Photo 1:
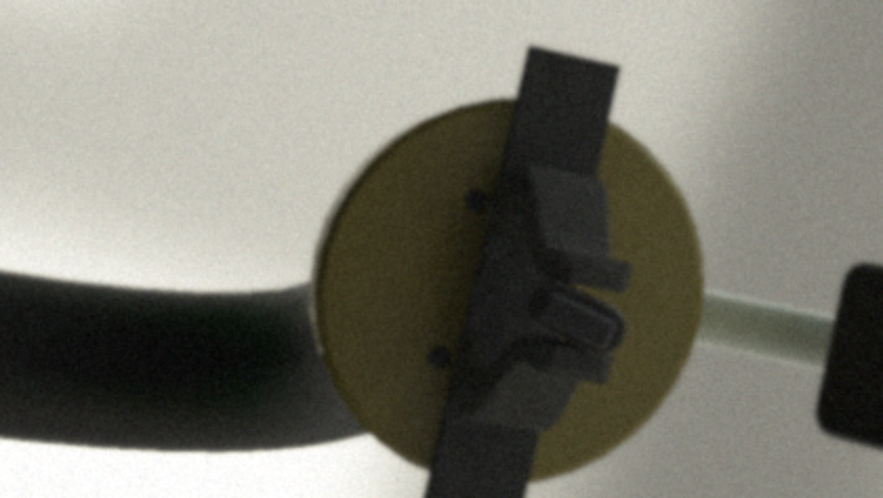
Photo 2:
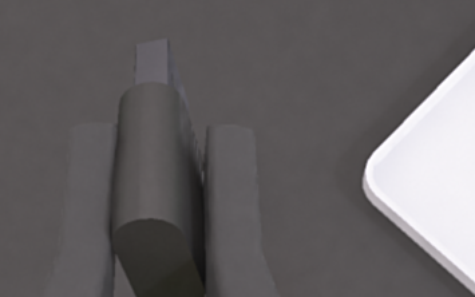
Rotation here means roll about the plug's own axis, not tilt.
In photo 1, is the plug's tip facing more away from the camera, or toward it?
Toward

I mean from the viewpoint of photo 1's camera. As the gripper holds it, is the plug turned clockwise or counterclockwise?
Clockwise

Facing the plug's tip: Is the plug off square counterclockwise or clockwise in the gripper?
Clockwise

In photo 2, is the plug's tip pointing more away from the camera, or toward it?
Away
